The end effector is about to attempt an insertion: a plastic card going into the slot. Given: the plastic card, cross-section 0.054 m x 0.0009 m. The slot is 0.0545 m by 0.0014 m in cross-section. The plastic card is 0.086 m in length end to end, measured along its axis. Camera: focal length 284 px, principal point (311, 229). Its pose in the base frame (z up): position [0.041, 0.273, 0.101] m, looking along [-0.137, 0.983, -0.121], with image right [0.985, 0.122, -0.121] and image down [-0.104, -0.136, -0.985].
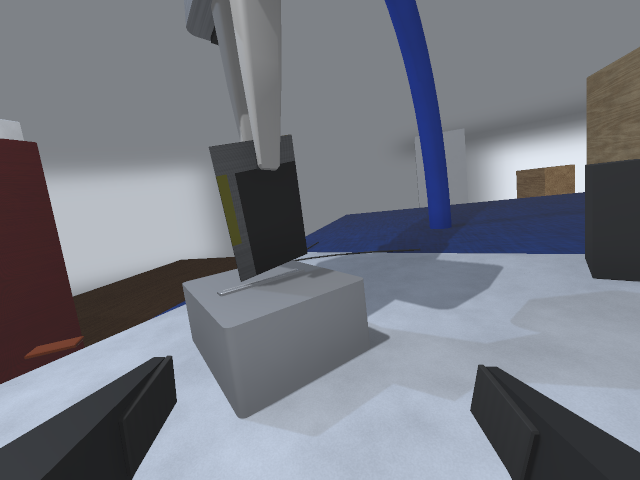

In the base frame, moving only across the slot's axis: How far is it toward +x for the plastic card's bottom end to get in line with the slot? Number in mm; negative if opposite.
-8.2
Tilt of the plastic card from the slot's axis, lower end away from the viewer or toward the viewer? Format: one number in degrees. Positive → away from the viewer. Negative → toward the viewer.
13.7
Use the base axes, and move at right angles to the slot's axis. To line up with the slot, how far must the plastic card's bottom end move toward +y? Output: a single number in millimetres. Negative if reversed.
-7.3
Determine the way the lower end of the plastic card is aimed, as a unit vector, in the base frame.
[-0.03, 0.24, -0.97]
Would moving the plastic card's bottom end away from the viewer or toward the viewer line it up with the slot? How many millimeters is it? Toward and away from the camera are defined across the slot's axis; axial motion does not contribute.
Can't tell exactly from this view: somewhere between 9.0 mm toward and 2.0 mm away. A closer look or another angle would help.
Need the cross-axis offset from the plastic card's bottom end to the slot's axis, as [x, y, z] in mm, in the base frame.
[-8.2, -7.3, 0.0]
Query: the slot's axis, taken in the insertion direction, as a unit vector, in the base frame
[0.00, 0.00, -1.00]
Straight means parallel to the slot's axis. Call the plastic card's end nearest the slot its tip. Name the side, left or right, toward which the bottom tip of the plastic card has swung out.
right
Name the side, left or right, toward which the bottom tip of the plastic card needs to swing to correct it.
left
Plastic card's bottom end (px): (276, 266)
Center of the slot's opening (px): (263, 279)
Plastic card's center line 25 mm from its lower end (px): (270, 234)
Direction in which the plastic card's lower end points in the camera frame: [0.12, 0.93, 0.36]
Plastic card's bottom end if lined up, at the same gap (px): (262, 270)
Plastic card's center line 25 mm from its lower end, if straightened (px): (271, 231)
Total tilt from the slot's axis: 13.9 deg
